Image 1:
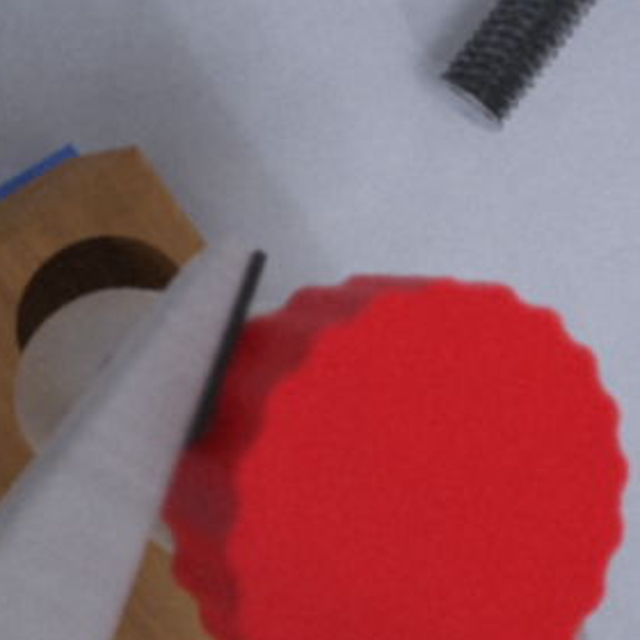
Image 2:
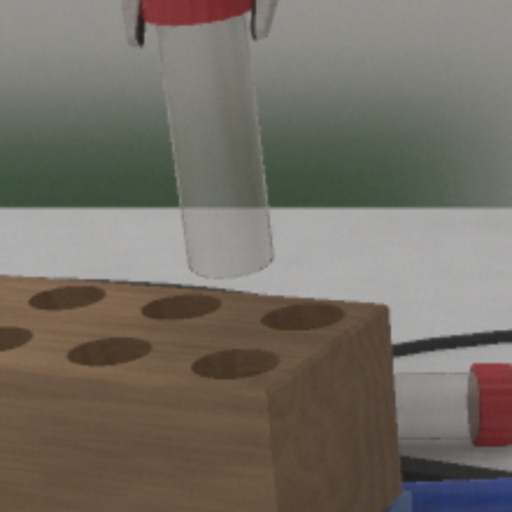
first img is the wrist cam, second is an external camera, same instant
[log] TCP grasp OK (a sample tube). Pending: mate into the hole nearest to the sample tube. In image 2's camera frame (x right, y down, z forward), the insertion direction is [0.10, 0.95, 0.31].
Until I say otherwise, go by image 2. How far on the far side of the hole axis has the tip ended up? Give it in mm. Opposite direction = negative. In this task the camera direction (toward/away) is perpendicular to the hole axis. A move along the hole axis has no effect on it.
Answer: 6.2
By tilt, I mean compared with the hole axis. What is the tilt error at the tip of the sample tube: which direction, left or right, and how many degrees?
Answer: Right, 1.7°
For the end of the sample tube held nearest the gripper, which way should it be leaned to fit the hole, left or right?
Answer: right
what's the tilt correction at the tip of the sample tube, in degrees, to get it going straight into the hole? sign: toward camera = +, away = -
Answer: +2.9°
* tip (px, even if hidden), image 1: (116, 383)
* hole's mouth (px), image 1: (108, 319)
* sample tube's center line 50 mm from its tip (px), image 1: (279, 443)
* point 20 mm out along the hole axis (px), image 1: (142, 333)
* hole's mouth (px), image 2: (235, 363)
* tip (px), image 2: (231, 264)
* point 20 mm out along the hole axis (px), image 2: (228, 288)
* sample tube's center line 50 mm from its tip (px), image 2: (207, 73)
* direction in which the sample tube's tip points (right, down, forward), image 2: [0.13, 0.93, 0.35]
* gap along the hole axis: 24.3 mm
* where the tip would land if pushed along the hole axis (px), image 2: (240, 355)
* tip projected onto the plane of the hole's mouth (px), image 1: (77, 359)
